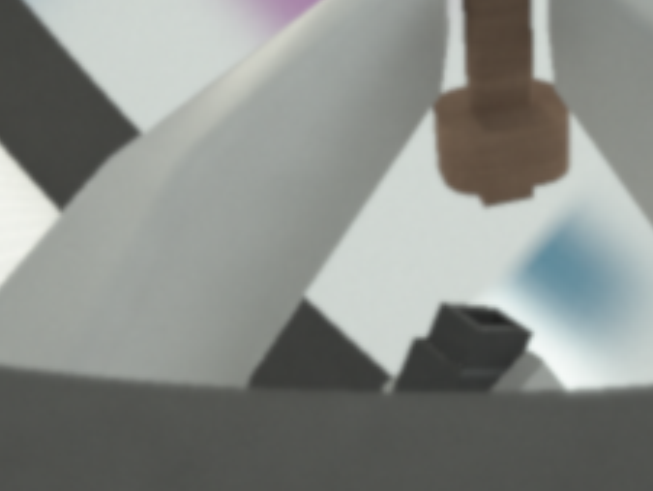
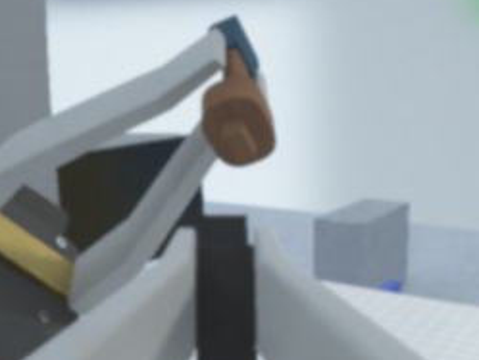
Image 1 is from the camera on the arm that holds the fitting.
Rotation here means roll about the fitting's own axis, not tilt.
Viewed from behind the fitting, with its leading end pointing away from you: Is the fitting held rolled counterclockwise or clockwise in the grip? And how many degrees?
17° counterclockwise

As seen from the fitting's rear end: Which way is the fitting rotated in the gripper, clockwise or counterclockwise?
counterclockwise

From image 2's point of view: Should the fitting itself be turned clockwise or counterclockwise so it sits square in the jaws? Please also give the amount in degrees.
17° counterclockwise
